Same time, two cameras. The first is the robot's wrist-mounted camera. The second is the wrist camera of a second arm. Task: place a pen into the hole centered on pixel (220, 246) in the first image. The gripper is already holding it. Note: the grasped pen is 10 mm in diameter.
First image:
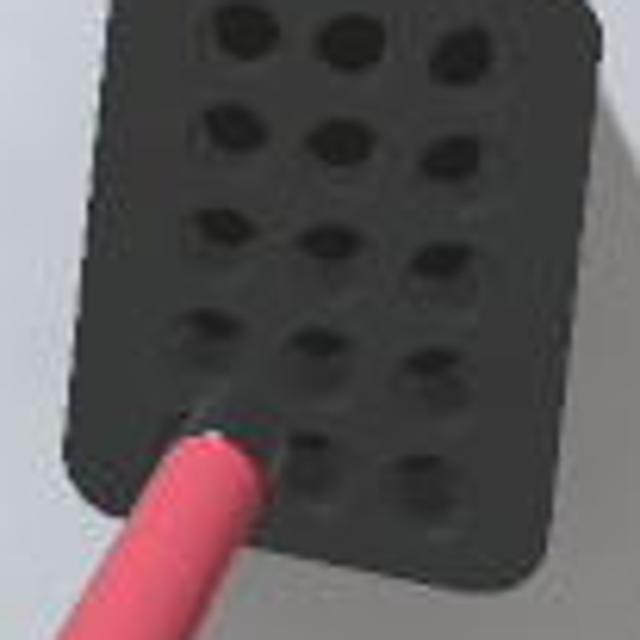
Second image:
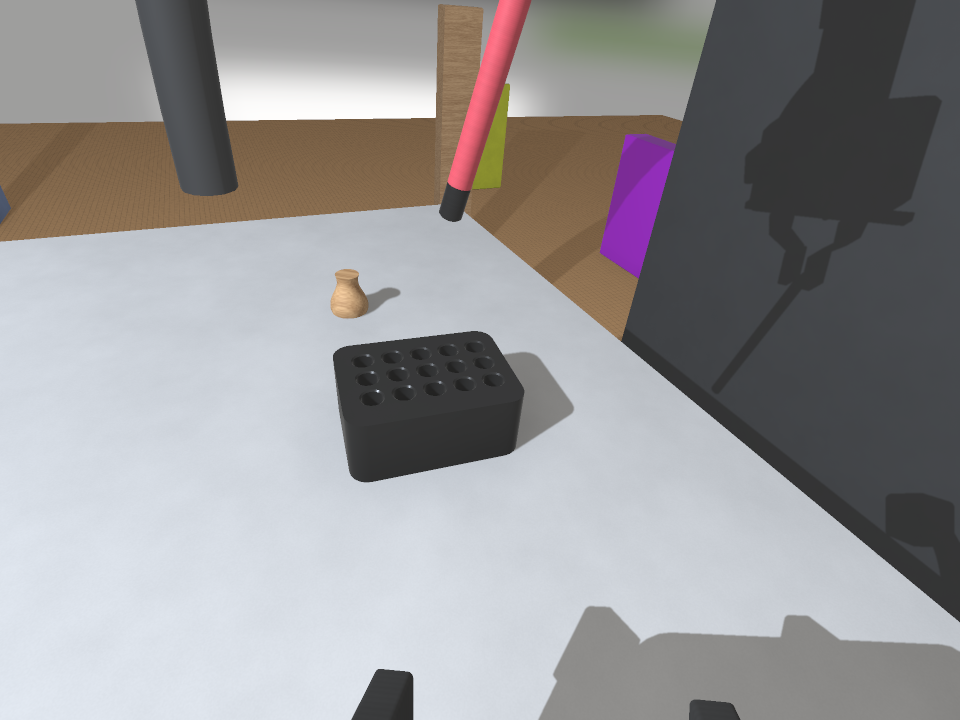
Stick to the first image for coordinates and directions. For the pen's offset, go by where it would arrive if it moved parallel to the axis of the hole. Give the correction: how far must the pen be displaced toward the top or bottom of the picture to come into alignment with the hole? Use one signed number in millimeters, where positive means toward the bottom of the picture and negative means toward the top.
-6 mm
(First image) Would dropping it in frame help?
No
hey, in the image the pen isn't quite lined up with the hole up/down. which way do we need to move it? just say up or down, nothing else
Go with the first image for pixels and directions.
up
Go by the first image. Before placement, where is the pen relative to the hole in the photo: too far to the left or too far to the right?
It's too far to the right.
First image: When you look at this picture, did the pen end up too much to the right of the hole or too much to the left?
right
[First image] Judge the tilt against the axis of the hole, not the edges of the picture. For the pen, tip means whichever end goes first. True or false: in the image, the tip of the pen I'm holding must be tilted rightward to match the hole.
False
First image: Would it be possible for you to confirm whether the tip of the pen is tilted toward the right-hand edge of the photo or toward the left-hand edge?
It is tilted toward the right-hand edge.
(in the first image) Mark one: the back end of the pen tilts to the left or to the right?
left
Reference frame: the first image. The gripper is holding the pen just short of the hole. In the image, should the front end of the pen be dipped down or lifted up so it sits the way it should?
down
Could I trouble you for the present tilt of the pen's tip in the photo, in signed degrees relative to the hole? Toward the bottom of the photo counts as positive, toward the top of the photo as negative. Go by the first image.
-10°
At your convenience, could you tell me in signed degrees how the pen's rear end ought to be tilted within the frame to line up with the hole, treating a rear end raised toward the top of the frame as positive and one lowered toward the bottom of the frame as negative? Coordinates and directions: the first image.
+10°
